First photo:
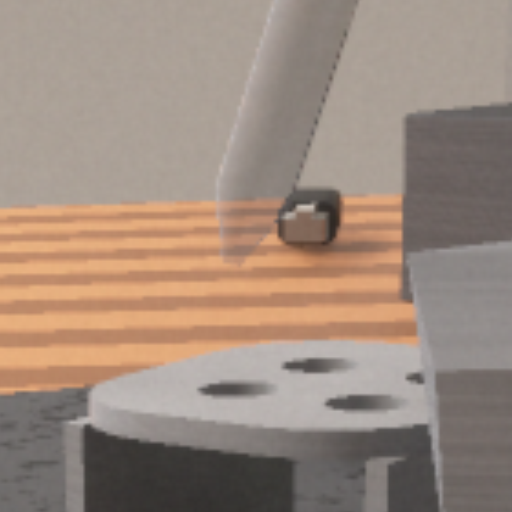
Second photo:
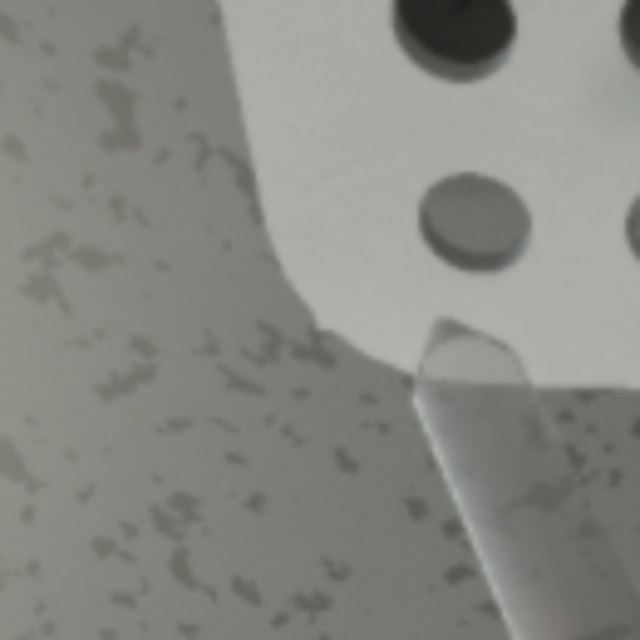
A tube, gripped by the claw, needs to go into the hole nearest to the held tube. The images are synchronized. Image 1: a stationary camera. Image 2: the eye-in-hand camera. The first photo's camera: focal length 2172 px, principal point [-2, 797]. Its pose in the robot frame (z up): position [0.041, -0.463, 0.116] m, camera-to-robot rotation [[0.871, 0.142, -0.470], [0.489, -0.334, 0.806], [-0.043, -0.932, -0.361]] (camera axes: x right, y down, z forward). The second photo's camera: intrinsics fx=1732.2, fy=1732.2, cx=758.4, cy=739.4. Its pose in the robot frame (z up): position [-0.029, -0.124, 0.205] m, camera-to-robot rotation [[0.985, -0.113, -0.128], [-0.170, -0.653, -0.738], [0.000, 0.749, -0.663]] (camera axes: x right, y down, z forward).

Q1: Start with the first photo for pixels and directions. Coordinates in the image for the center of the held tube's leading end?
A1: [231, 261]

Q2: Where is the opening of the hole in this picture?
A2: [239, 389]

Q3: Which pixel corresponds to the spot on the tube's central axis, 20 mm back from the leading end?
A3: [281, 107]

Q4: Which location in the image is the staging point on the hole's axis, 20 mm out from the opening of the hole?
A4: [239, 229]

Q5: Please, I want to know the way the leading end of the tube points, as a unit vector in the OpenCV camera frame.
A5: [-0.24, 0.79, 0.56]

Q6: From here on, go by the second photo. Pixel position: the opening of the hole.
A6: [475, 224]

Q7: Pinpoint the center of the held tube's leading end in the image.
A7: [443, 328]

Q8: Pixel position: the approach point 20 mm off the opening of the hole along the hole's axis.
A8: [449, 354]

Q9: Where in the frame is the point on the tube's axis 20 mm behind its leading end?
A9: [507, 467]

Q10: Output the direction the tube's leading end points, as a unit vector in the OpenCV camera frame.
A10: [-0.37, -0.70, 0.62]

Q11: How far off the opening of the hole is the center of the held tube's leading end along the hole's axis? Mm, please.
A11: 16.0 mm

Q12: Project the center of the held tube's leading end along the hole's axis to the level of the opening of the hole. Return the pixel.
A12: [464, 226]

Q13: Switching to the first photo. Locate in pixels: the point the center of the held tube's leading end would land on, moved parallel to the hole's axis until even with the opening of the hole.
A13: [231, 388]

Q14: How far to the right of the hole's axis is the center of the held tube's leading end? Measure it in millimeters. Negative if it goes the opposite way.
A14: -1.0

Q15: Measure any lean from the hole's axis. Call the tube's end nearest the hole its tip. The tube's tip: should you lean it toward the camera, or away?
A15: toward

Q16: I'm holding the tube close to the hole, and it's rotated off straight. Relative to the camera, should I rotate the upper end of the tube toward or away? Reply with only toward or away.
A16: away

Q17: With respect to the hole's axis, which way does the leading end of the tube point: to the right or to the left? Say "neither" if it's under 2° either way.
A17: left

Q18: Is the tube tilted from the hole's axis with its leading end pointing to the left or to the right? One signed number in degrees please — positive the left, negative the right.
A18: 18

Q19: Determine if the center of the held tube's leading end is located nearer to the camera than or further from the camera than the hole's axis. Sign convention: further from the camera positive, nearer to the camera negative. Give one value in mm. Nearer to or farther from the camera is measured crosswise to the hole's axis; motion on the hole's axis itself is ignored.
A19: 0.5

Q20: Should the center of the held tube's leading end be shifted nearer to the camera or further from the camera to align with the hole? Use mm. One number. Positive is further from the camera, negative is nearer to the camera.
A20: -0.5
